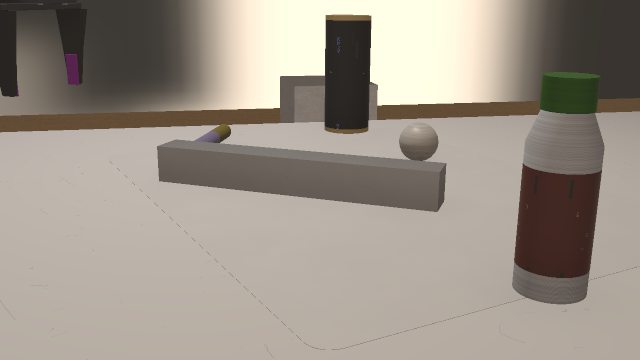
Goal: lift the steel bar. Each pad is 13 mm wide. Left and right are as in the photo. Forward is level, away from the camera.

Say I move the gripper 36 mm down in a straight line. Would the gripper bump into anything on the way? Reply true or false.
false
